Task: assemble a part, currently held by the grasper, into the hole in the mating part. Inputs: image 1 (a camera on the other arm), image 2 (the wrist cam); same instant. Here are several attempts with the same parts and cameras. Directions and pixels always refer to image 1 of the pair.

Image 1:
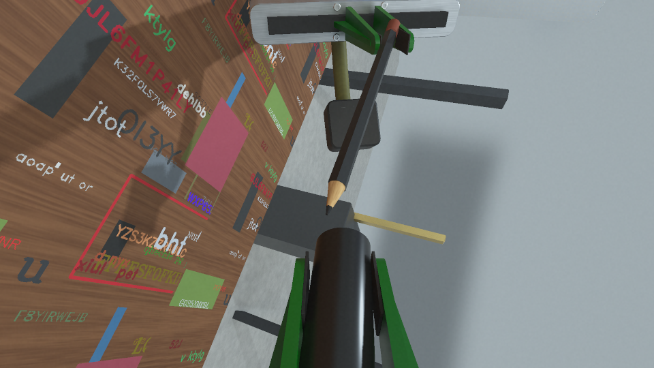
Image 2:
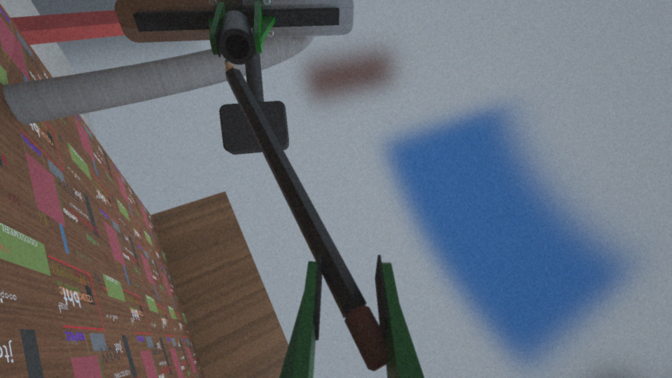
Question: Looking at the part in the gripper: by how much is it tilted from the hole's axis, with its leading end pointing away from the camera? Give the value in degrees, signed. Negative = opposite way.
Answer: 15

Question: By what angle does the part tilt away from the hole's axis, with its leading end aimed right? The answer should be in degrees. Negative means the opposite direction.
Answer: -12
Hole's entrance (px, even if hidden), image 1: [343, 246]
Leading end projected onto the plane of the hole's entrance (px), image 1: [323, 239]
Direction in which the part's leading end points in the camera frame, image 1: [-0.29, 0.76, -0.59]

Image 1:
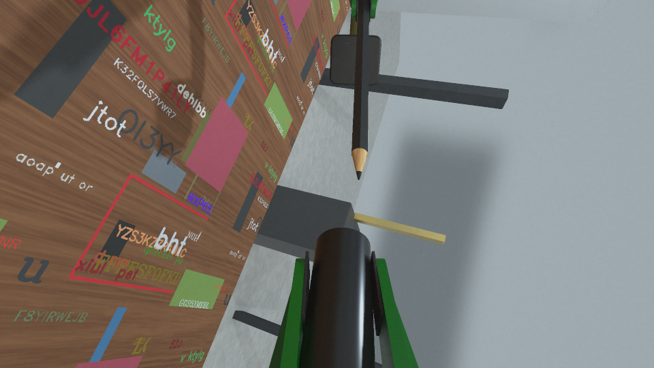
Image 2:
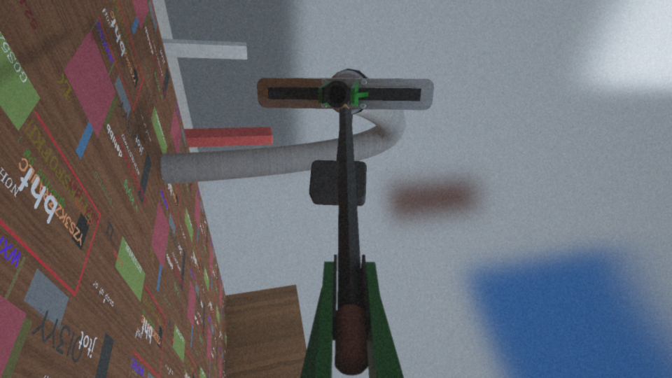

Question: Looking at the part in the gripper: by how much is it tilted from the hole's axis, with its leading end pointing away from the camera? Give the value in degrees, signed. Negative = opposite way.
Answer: 20

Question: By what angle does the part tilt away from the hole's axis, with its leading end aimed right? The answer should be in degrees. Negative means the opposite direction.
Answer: -1
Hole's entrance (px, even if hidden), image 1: [343, 246]
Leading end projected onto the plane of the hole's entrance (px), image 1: [358, 238]
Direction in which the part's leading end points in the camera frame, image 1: [-0.07, 0.85, -0.53]

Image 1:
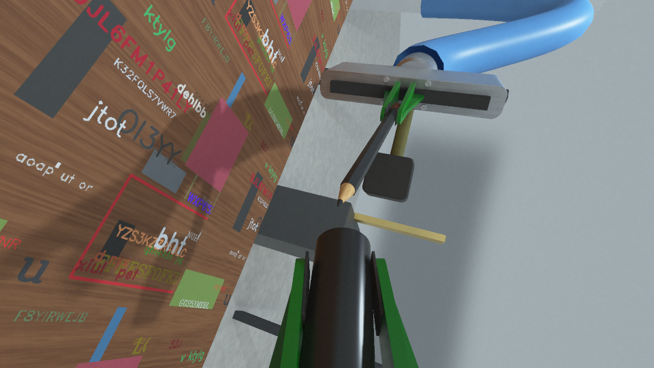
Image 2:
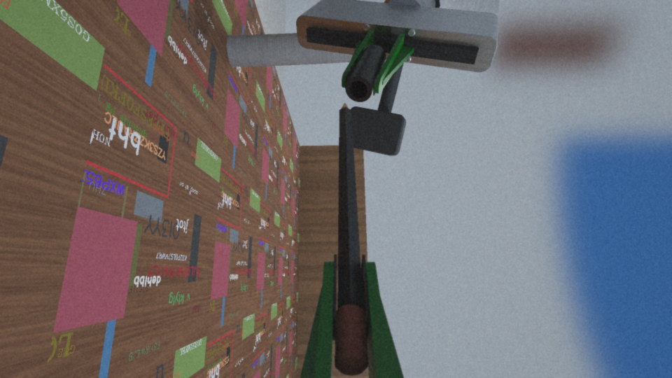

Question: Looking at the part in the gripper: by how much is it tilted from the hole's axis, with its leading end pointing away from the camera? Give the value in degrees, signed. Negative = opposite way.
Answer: -7

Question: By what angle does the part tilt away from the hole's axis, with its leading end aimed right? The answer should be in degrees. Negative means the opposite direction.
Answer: -16
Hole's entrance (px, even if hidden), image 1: [343, 246]
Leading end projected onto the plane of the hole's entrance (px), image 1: [334, 252]
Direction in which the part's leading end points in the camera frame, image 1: [-0.34, 0.47, -0.82]
